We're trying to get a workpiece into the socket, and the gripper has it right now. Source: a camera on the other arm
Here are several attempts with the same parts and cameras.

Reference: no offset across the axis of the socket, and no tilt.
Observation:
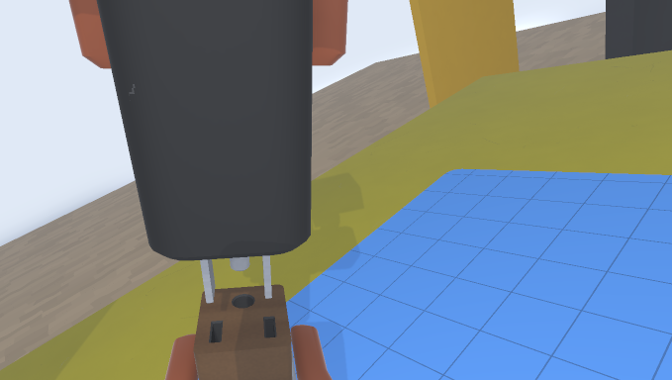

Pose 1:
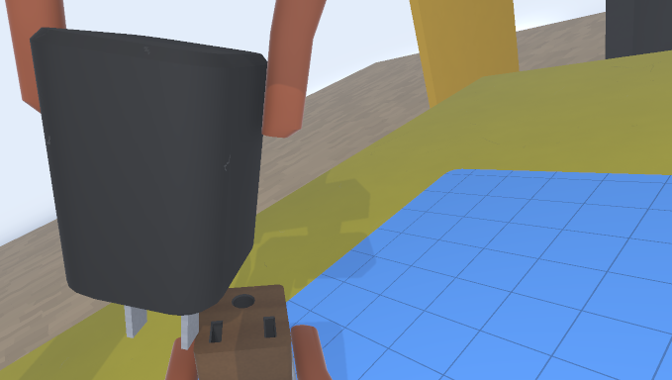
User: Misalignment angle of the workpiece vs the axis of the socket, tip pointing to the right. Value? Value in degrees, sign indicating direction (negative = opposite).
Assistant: -8
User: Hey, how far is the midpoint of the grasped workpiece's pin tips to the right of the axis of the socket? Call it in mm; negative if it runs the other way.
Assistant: -16.6
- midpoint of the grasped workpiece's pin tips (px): [173, 322]
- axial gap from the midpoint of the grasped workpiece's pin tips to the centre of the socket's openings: 0.8 mm

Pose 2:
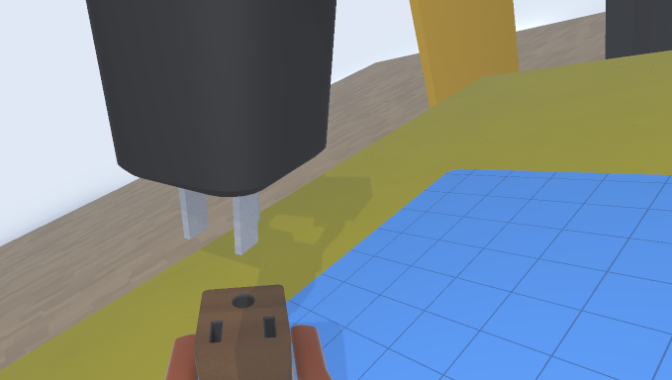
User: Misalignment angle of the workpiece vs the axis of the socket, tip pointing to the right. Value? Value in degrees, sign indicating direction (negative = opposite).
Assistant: -2
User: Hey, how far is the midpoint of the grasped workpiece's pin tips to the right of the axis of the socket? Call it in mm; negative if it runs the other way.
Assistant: -0.1
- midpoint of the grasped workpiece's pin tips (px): [235, 231]
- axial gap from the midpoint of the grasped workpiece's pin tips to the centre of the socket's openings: 23.6 mm

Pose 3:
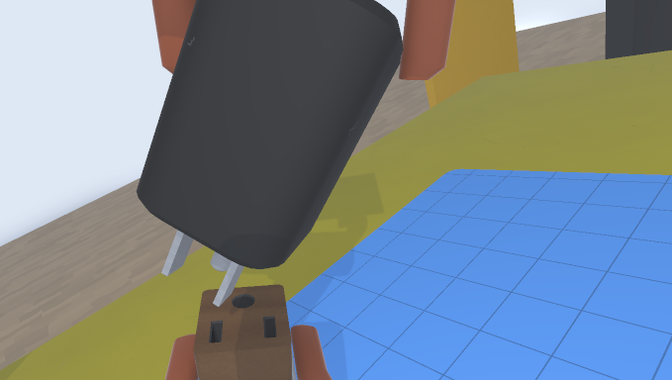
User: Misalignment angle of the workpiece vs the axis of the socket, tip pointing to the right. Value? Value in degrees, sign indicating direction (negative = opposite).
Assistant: -26
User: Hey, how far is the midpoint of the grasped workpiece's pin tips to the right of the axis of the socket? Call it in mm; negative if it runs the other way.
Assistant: -7.2
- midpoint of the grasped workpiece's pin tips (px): [207, 276]
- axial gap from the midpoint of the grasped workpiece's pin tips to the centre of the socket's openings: 13.2 mm

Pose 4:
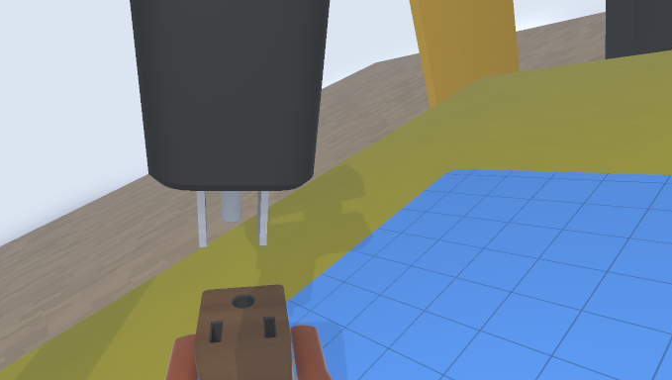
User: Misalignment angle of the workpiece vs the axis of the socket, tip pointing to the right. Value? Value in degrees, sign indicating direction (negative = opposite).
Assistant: -5
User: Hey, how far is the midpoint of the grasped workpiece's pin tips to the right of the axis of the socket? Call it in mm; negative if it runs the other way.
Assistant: -0.8
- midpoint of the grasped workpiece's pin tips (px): [231, 230]
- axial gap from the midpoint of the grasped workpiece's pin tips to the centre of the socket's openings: 21.6 mm

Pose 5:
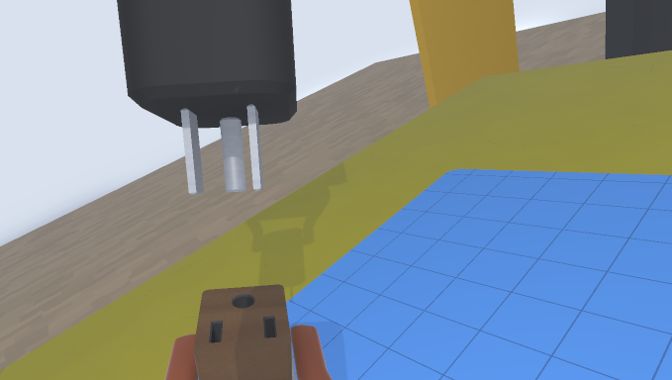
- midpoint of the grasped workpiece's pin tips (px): [232, 192]
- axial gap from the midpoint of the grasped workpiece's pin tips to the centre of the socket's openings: 31.7 mm

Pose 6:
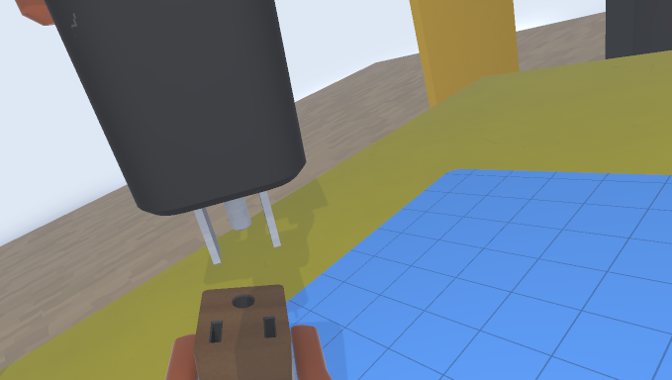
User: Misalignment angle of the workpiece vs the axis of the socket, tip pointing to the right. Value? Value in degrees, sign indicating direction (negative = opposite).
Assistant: 11
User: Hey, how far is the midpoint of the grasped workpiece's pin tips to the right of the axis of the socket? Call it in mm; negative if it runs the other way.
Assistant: 1.9
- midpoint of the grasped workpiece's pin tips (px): [244, 237]
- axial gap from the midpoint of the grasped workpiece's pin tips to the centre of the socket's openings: 21.8 mm

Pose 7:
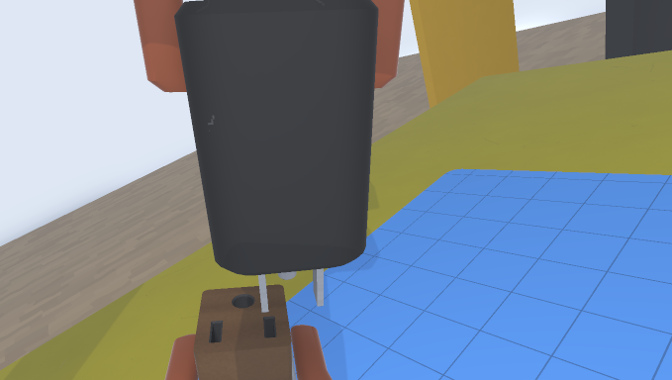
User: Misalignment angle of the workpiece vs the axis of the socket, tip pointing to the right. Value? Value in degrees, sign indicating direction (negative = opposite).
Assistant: 2
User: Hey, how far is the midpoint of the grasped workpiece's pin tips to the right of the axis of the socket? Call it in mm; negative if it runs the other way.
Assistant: 11.8
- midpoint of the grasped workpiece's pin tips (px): [289, 289]
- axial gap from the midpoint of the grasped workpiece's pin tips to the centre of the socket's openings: 6.4 mm
